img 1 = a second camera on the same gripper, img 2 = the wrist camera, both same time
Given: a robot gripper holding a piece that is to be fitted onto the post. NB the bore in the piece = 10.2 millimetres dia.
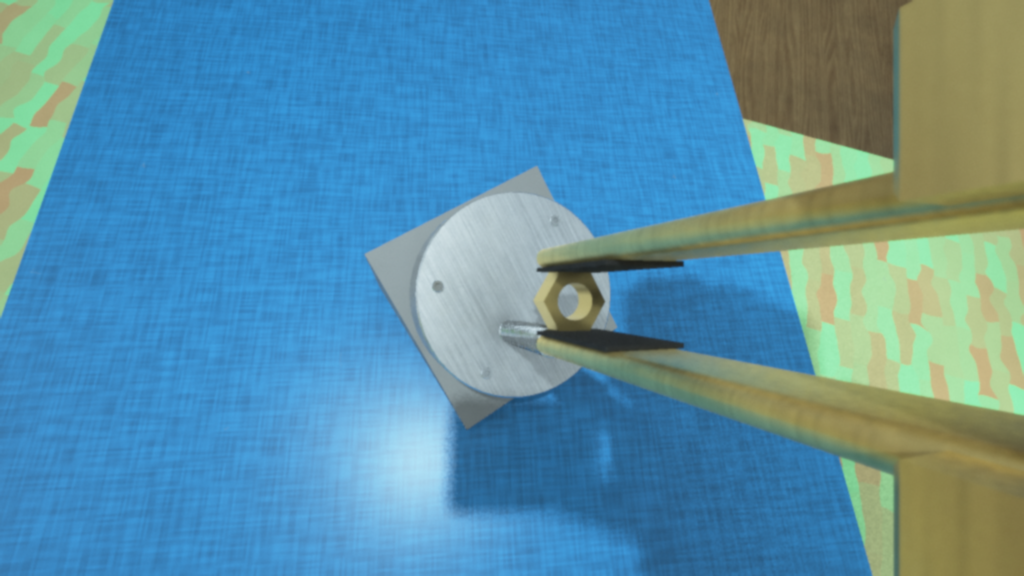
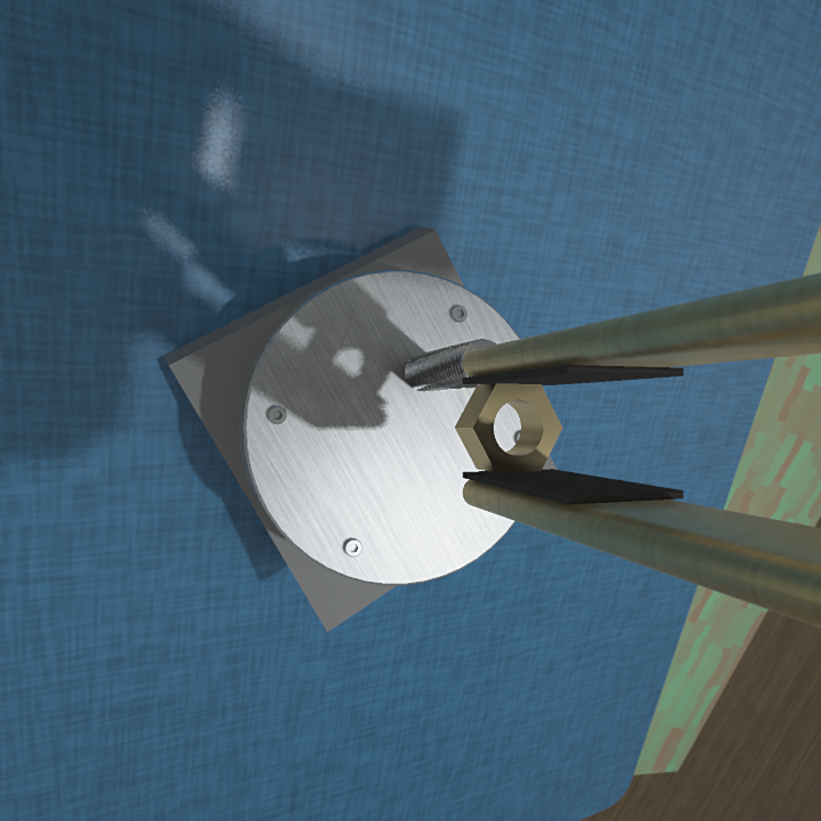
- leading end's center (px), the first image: (562, 300)
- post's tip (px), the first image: (552, 342)
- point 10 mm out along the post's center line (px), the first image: (567, 346)
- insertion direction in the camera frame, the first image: [-0.32, 0.00, 0.95]
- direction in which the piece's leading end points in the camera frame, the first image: [-0.28, -0.01, 0.96]
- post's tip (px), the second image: (484, 362)
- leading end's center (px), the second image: (497, 427)
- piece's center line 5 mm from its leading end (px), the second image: (509, 427)
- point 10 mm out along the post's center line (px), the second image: (506, 358)
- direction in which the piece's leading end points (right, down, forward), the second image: [-0.35, 0.01, 0.94]
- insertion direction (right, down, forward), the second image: [-0.32, 0.00, 0.95]
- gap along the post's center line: 0.66 cm
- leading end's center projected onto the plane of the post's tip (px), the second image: (483, 426)
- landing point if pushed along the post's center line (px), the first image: (553, 299)
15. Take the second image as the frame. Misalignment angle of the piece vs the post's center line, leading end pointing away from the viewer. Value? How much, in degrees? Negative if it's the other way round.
-1.9
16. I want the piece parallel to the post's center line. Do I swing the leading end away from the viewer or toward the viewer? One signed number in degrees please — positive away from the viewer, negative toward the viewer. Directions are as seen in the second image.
+1.9
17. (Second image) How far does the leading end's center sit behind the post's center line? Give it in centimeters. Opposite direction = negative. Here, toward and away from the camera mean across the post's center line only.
-0.10
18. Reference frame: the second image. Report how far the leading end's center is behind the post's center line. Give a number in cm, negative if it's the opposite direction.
-0.10
